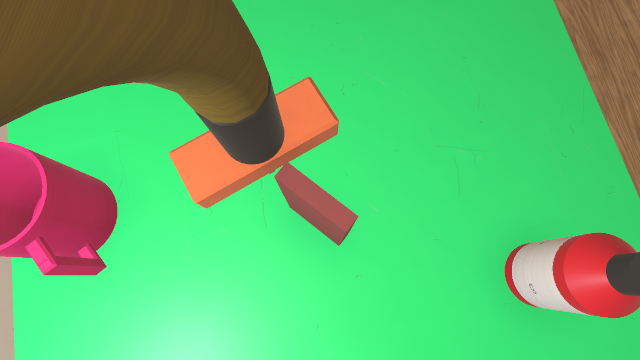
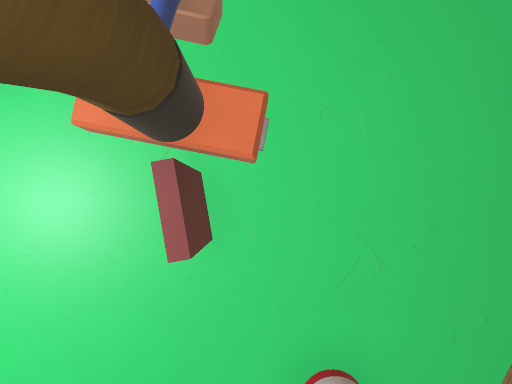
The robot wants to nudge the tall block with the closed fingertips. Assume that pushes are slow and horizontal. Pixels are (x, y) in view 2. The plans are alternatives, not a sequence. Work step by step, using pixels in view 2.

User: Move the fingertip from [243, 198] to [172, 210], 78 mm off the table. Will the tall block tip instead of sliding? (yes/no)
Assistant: Center of mass: [187, 208]
The push is 78 mm up, and the edge of the base is 7 mm past the center of mass.
Tipping takes table friction over about 0.1, and most tables have more.
Answer: yes

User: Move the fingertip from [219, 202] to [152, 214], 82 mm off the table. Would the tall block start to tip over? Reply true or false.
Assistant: Center of mass: [187, 208]
The push is 82 mm up, and the edge of the base is 7 mm past the center of mass.
Tipping takes table friction over about 0.1, and most tables have more.
Answer: true
